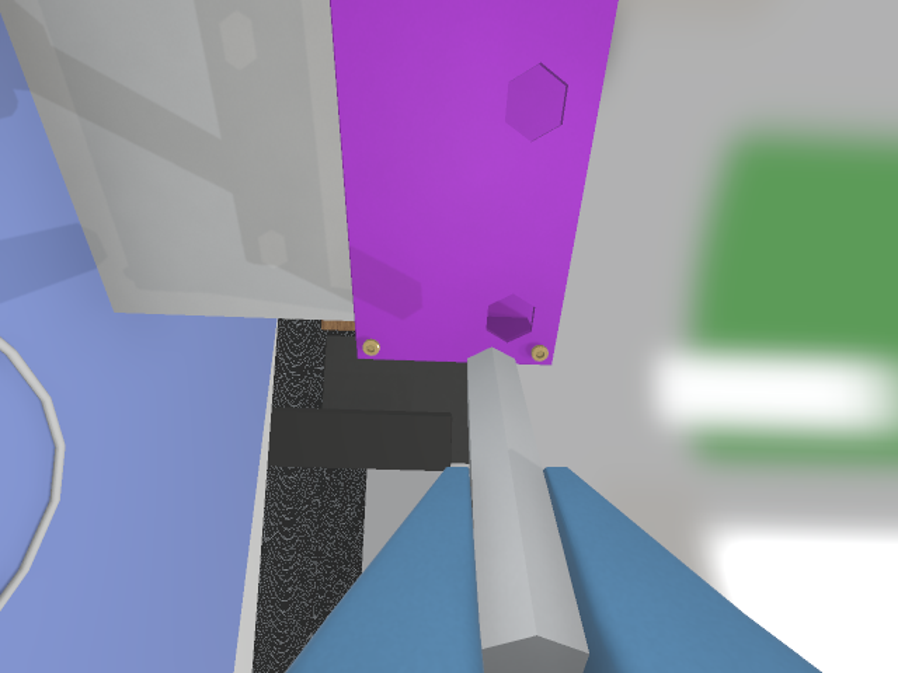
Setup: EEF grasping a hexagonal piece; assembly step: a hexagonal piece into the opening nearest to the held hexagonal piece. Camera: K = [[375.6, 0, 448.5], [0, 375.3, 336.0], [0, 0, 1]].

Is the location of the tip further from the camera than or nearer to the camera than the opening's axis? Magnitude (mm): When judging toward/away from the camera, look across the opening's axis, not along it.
further, 5.6 mm

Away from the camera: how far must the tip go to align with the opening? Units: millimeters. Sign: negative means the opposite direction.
-5.6

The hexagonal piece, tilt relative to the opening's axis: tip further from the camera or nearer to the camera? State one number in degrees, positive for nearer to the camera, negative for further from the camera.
1.0

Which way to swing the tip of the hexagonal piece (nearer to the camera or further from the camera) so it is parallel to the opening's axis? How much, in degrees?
further, 1.0°

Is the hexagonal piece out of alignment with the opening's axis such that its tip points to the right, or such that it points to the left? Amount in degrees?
right, 1.8°

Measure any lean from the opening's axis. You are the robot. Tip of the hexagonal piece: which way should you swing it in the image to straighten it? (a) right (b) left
b

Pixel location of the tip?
[490, 370]

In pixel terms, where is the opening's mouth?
[510, 318]

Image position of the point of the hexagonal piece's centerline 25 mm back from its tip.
[497, 424]

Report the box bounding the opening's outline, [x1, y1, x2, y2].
[486, 295, 534, 341]

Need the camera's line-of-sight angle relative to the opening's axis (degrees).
25.0°

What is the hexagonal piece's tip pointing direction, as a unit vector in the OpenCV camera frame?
[0.03, -0.46, 0.89]

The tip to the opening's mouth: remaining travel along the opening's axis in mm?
20.2 mm

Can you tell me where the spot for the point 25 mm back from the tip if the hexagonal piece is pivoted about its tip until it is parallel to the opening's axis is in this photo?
[500, 422]

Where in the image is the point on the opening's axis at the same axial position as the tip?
[520, 345]
